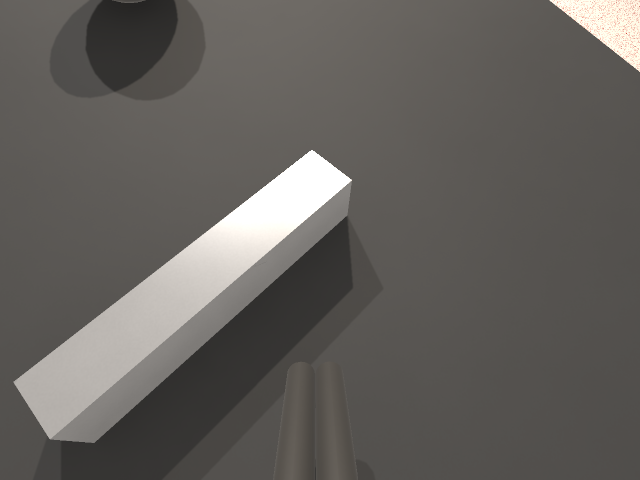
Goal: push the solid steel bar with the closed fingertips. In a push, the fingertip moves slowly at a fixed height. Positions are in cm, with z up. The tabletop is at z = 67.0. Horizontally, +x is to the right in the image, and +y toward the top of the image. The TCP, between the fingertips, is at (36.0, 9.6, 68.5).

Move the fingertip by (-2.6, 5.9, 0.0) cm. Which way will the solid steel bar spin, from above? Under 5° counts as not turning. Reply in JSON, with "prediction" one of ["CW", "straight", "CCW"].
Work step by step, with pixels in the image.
The push goes from (315, 382) to (247, 220).
In the image, it goes mostly up.
The center of mass is at (213, 281).
The push's line passes right of the center of mass.
Pushing up, right of the center of mass, turns it counterclockwise.
Answer: {"prediction": "CCW"}
